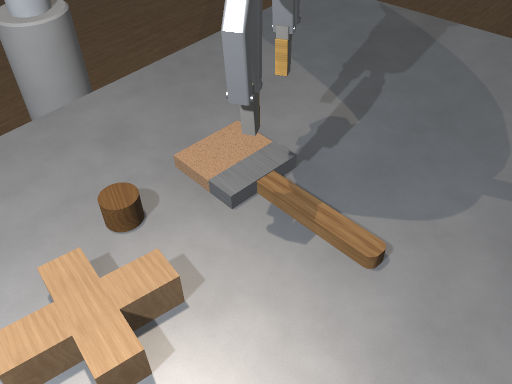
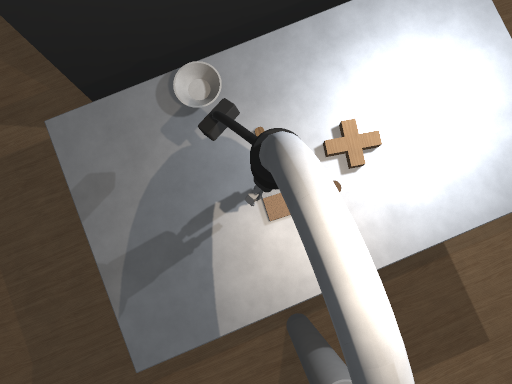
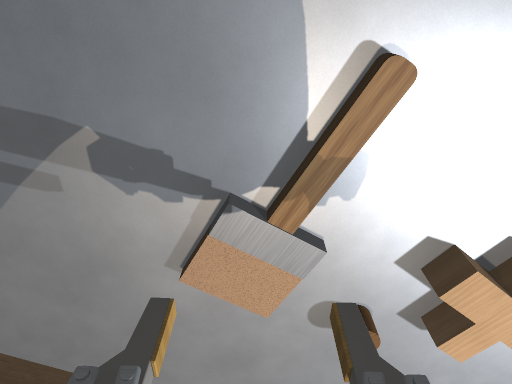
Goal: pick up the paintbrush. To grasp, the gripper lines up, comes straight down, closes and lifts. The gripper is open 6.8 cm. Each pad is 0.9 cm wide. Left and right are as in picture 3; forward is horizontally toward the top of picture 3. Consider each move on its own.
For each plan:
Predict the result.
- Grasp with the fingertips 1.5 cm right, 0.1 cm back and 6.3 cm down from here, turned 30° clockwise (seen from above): A finger hits the paintbrush on the way in.
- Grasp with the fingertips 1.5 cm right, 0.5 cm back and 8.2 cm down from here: A finger hits the paintbrush on the way in.
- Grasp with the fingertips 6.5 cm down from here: It's held firmly, and lifts cleanly.
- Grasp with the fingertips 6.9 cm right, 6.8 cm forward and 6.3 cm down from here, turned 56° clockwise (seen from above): It swings in the fingers, since they grip too far from its center of mass.
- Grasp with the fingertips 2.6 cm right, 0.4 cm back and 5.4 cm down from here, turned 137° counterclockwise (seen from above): The fingers miss it, and close on air.
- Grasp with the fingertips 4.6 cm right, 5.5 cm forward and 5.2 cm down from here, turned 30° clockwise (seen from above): The fingers miss it, and close on air.
